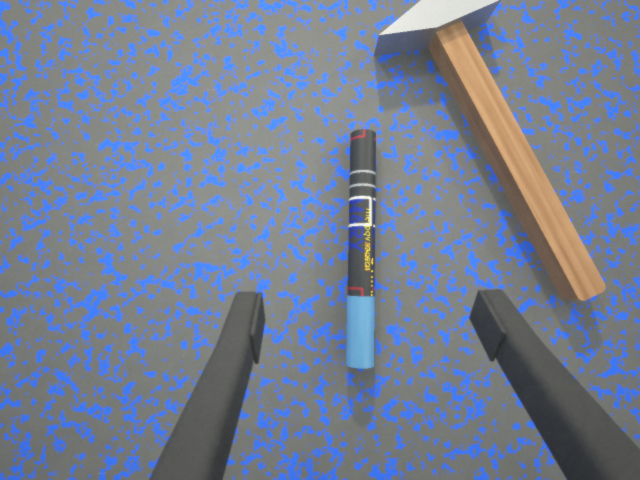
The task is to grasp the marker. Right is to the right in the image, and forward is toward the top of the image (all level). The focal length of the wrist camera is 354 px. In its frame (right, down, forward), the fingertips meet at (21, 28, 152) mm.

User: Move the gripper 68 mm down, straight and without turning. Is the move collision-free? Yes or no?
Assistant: No

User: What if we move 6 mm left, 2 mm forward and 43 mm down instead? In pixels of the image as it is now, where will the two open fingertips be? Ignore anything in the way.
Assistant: (264, 295) and (427, 294)

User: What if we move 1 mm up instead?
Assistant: (263, 305) and (474, 304)
